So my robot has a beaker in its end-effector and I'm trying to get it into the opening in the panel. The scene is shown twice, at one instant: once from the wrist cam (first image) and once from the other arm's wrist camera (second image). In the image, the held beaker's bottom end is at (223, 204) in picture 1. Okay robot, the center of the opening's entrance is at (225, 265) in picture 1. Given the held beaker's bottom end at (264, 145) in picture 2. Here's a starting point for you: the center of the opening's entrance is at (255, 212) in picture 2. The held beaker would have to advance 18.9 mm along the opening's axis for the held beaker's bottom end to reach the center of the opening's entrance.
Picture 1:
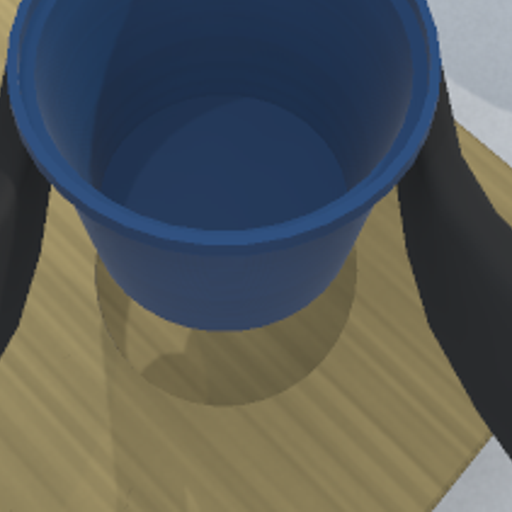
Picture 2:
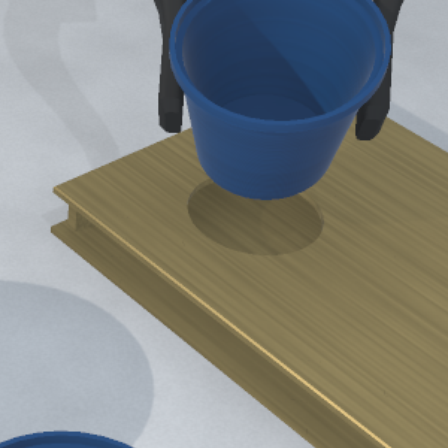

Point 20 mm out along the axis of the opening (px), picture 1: (208, 225)
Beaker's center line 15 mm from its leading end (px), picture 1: (223, 128)
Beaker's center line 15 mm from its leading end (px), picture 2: (271, 94)
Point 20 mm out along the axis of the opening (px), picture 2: (272, 135)
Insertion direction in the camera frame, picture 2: [-0.06, 0.66, 0.75]
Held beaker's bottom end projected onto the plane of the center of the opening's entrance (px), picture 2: (248, 217)
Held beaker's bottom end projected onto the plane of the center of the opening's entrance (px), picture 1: (237, 244)
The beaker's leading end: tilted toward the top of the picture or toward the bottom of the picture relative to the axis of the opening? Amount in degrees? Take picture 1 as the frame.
16° down
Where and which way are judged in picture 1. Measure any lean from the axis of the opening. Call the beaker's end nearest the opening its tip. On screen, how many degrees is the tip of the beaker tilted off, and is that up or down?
16°, down
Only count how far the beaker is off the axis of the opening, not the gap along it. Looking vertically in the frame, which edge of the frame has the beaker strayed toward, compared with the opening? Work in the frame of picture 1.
The top edge
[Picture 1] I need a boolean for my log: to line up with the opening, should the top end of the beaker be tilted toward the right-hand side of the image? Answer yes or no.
no
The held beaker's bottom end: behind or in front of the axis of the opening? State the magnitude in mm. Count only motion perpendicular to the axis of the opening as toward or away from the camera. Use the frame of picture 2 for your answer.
2.6 mm in front
